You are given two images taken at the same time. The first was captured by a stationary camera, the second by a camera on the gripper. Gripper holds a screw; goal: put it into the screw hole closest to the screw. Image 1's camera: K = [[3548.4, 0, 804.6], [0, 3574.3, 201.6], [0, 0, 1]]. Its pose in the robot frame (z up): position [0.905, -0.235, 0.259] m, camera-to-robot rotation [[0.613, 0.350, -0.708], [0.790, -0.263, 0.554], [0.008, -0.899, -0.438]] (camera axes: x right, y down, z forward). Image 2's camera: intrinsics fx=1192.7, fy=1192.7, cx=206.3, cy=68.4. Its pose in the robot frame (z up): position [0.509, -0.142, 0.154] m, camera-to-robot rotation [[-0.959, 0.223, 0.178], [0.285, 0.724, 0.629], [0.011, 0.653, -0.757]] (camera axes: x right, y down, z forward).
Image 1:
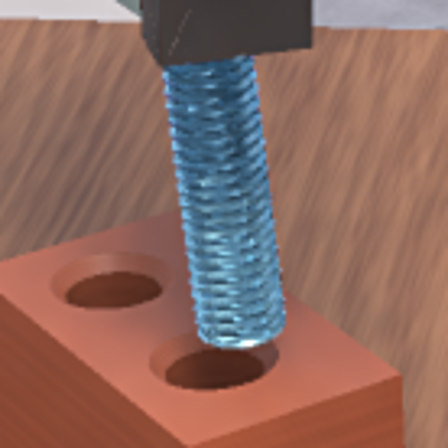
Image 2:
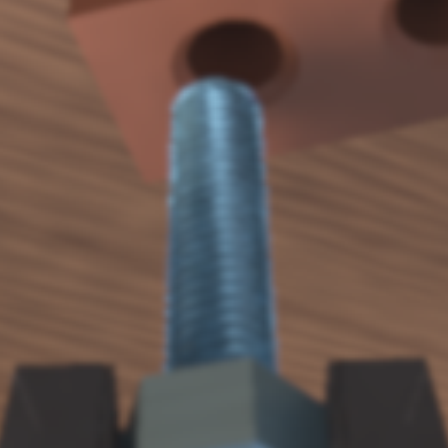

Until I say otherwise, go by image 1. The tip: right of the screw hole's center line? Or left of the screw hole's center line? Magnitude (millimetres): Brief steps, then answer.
Tip at (242, 328), screw hole at (213, 359)
Gap along the axis ≈ 5.2 mm
Pushed straight in, it lands at (244, 363)
Its miss has a component of 30.3 px right
Scale that way ≈ 7.68 px/mm
Offset = 30.3 / 7.68 = 3.9 mm
So: right, 3.9 mm

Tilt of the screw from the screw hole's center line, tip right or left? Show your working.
Tip at (242, 328)
30 mm back along its center line: (215, 121)
If it were straight, that would be at (227, 119)
The difference has a component of 12.3 px left
At about 7.95 px/mm, that's 12.3 / 7.95 = 1.5 mm
Its tail end leans asin(1.5 / 30) = 3° that way, so its tip points right
So: right

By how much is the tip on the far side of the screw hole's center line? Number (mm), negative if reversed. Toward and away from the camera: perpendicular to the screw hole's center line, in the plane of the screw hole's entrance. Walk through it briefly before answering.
Image 1: tip at (242, 328), screw hole at (213, 359)
Image 2: tip at (216, 112), screw hole at (235, 66)
Let g be the gap along the axis, d the offset away from image 1's camera, and s the offset to the right in image 1
s ≈ 3.9 mm
In image 1 it looks 3.7 mm out along the axis: 0.88 g + 0.47 d = 3.7
In image 2 it looks -2.8 mm across the axis (right is positive): 0.97 d - 0.24 s = -2.8
Solving: g = 5.2 mm, d = -1.9 mm
So: -1.9
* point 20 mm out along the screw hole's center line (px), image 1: (203, 222)
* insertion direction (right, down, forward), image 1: [-0.01, 0.90, 0.44]
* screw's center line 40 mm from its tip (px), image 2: (221, 359)
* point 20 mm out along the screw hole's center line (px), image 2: (240, 175)
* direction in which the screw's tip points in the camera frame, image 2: [-0.01, -0.61, 0.79]
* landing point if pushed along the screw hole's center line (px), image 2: (215, 86)
